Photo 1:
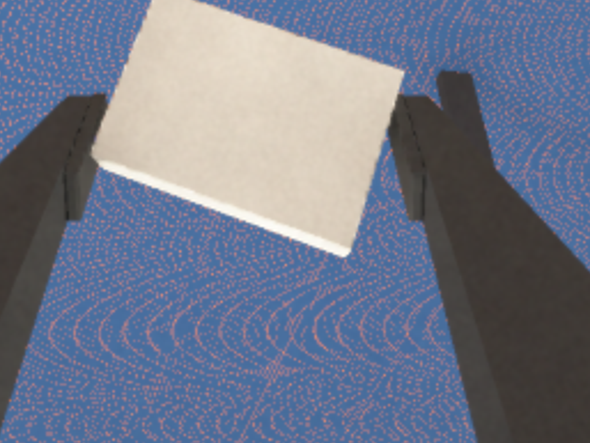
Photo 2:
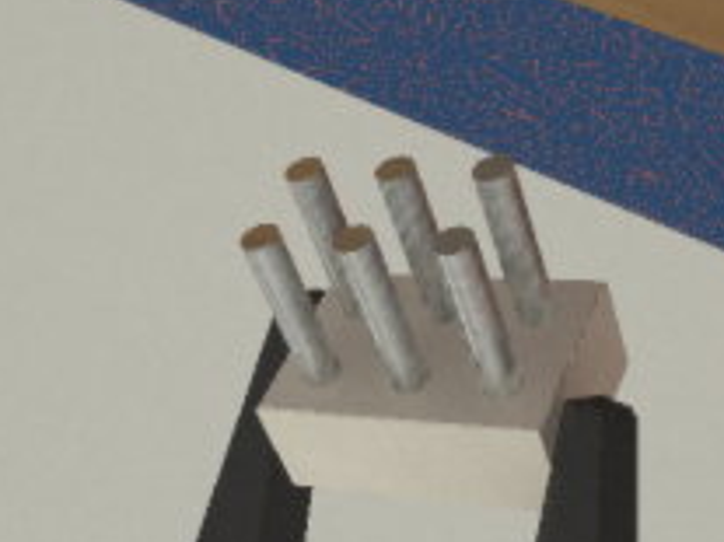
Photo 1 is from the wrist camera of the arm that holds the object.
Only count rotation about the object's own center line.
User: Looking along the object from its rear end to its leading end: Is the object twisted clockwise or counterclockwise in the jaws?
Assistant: Clockwise
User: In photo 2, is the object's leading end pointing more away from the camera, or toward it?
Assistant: Toward
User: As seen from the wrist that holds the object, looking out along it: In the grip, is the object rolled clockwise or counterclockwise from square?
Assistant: Clockwise
